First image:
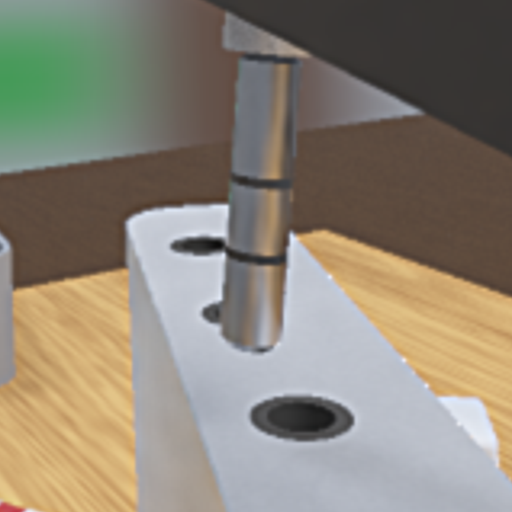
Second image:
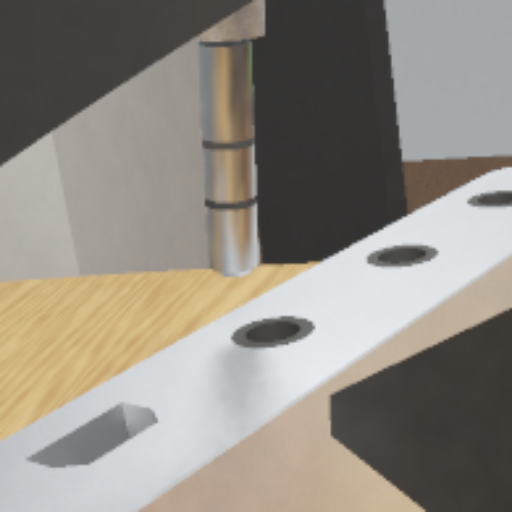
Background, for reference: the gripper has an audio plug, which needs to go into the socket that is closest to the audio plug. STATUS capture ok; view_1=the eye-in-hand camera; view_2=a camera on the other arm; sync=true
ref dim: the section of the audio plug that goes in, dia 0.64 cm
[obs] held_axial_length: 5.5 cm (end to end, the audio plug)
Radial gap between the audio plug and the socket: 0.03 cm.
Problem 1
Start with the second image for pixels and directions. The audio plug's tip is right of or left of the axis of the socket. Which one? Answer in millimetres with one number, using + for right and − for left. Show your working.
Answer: Tip at [233, 270], socket at [272, 332]
Gap along the axis ≈ 7.7 mm
Pushed straight in, it lands at [242, 327]
Its miss has a component of 29.0 px left
Scale that way ≈ 7.91 px/mm
Offset = 29.0 / 7.91 = 3.7 mm
Final answer: -3.7
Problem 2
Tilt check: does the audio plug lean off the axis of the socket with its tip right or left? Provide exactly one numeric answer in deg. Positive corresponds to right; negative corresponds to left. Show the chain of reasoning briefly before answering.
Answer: Tip at [233, 270]
20 mm back along its center line: [227, 116]
If it were straight, that would be at [209, 116]
The difference has a component of 17.2 px right
At about 8.32 px/mm, that's 17.2 / 8.32 = 2.1 mm
Its upper end leans asin(2.1 / 20) = 6° that way, so its tip points left
Final answer: -6
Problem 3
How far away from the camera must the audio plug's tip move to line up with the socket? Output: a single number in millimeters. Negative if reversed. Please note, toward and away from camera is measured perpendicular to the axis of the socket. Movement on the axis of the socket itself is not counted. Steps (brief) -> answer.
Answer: The second image: tip at [233, 270], socket at [272, 332]
The first image: tip at [250, 345], socket at [301, 417]
Let g be the gap along the axis, d the offset away from the second image's camera, and s the offset to the right in the second image
s ≈ -3.7 mm
In the second image it looks 8.4 mm out along the axis: 0.94 g + 0.35 d = 8.4
In the first image it looks -4.9 mm across the axis (right is positive): -0.81 d + 0.58 s = -4.9
Solving: g = 7.7 mm, d = 3.4 mm
Final answer: -3.4
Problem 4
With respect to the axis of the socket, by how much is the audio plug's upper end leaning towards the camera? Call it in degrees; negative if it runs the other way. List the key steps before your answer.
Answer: If it were straight, the audio plug would be seen about 73° from end-on
It's seen about 70° from end-on
Its upper end leans 73 - 70 = 3° towards the camera, so its tip points away from the camera
Final answer: 3
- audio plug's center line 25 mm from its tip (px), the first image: [267, 100]
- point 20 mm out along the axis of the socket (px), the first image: [294, 222]
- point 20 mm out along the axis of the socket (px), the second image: [250, 178]
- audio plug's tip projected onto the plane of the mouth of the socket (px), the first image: [252, 420]
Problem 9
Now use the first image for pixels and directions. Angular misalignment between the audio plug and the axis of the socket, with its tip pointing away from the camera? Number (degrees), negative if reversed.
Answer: -3
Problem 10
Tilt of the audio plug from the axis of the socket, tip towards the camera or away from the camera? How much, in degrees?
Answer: towards, 3 degrees
